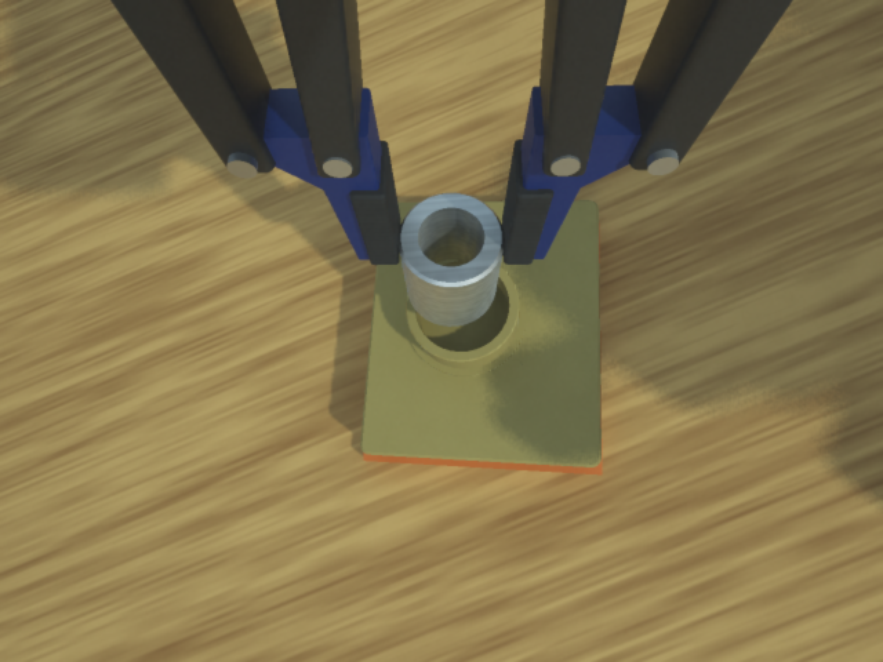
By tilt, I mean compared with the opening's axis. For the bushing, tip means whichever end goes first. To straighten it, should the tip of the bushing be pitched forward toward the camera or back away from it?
The tip should be pitched back away from the camera.
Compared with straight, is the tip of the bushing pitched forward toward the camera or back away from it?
The tip is pitched forward toward the camera.
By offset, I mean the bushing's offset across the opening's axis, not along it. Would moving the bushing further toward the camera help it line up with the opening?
Yes
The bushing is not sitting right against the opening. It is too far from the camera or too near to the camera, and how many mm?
Too far from the camera, by 4.1 mm.
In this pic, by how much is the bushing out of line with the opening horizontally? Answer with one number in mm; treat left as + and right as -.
+0.9 mm
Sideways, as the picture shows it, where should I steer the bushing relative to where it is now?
Further right
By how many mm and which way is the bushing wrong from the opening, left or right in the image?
0.9 mm left
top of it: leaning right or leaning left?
right
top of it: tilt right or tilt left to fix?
left
